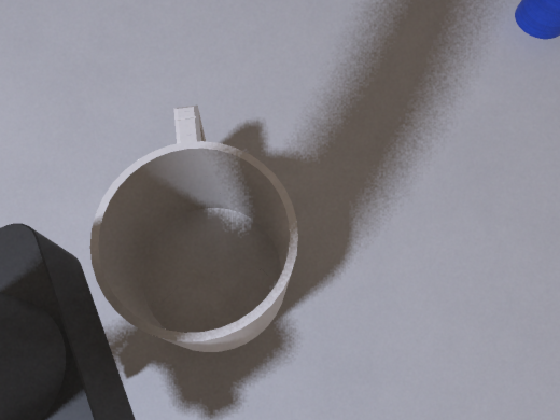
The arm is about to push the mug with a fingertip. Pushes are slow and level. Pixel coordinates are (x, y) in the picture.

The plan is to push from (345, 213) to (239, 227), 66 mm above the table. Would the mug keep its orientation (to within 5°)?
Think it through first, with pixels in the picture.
In the picture, it goes mostly left.
The center of mass is at (205, 250). Projected to the push's height, it's at (197, 232).
The push's line passes through the center of mass.
Pushing left, through the center of mass, slides it with almost no turn.
Answer: Yes
